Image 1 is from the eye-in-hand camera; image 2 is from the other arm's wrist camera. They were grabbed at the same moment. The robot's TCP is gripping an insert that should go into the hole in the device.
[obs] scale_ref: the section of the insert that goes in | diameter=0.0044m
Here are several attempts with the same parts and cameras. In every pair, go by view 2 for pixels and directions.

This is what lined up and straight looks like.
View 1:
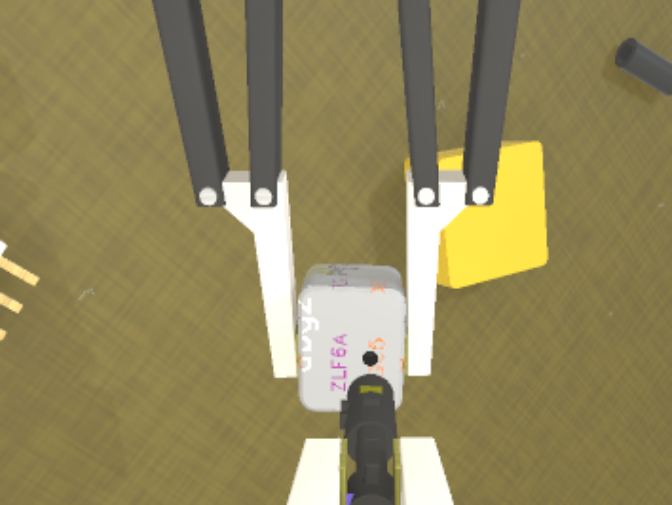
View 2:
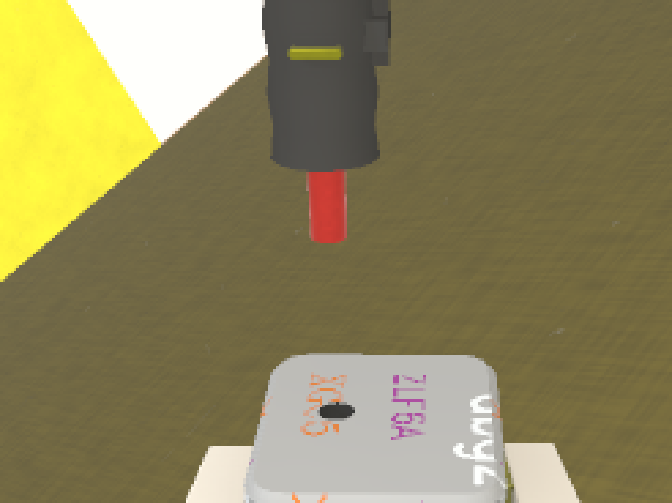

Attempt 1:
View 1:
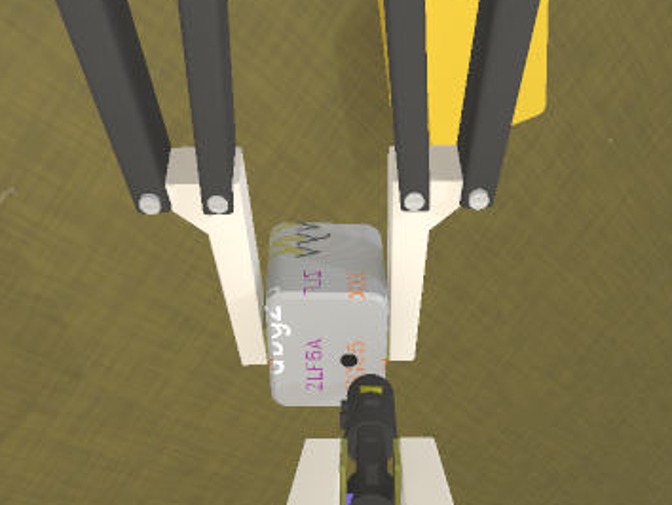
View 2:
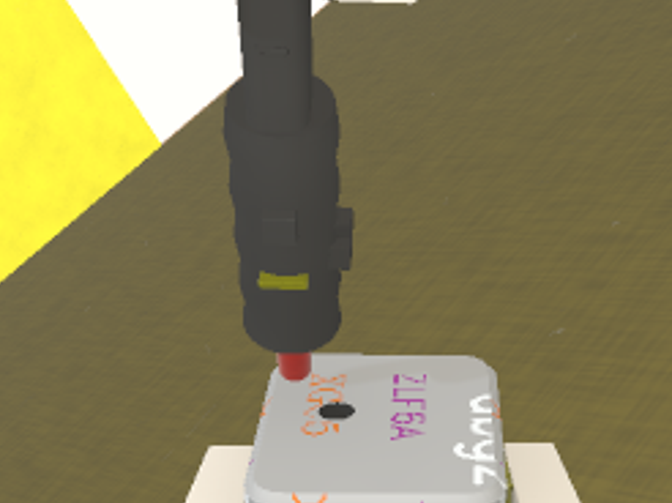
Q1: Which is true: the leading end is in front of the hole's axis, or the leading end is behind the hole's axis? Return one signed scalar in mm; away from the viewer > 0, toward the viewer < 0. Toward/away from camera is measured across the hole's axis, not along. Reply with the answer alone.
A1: 6
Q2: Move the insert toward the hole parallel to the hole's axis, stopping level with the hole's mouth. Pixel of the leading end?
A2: [296, 390]
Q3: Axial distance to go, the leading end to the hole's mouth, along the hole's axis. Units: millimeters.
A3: 3 mm

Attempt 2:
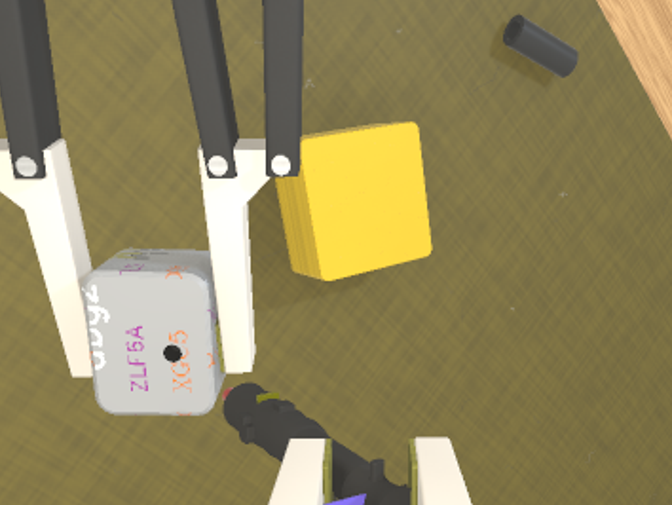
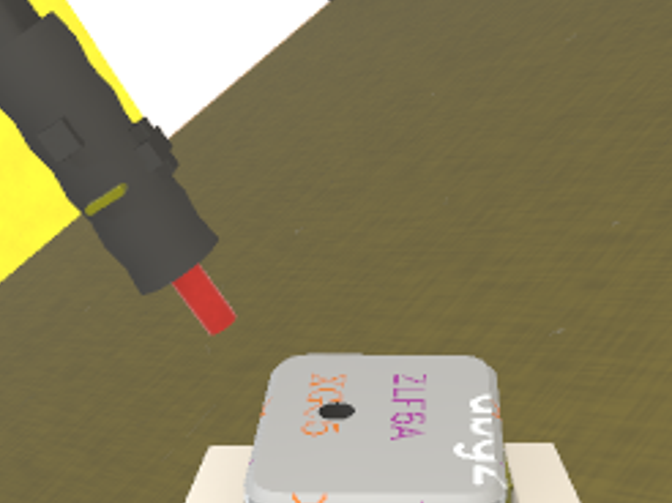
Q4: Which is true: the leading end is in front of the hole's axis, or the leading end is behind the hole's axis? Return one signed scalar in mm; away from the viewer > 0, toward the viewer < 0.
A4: 11
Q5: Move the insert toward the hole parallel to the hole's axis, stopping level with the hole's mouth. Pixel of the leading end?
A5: [228, 380]
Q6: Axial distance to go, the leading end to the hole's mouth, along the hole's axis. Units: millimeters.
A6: 8 mm

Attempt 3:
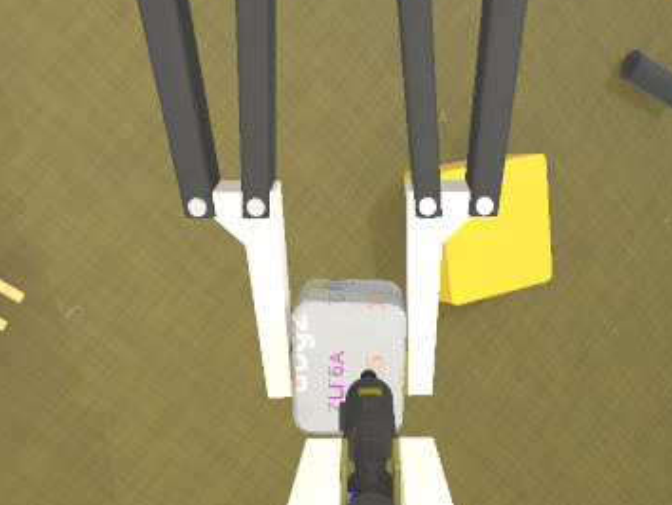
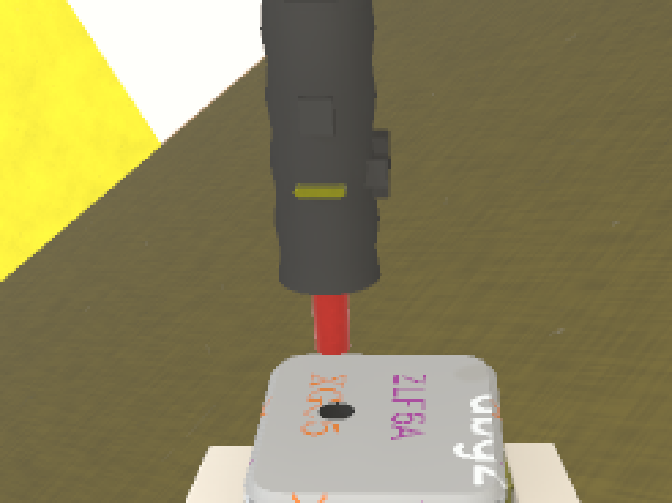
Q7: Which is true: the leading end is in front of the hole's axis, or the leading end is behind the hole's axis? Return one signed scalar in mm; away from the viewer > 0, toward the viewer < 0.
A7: 0
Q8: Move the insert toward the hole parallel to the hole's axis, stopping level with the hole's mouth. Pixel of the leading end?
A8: [335, 410]
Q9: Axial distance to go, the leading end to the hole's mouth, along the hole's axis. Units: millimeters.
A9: 9 mm

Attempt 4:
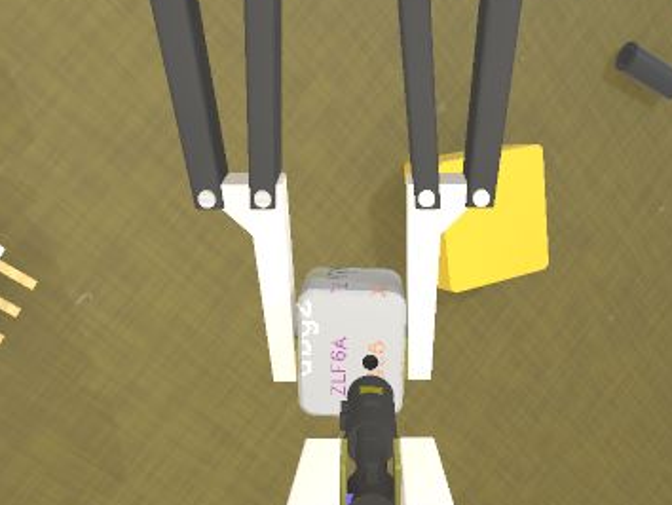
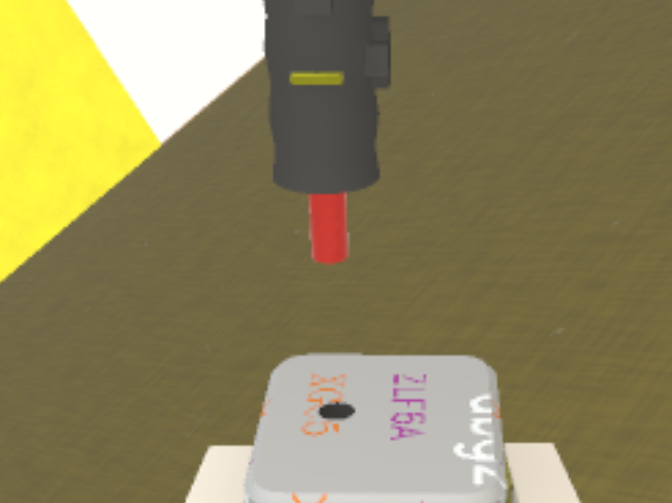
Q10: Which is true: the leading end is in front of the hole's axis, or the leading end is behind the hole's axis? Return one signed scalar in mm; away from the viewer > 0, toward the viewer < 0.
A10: 0
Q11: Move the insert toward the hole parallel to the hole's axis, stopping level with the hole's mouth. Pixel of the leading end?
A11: [336, 410]
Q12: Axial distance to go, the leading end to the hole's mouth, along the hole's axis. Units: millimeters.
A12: 21 mm
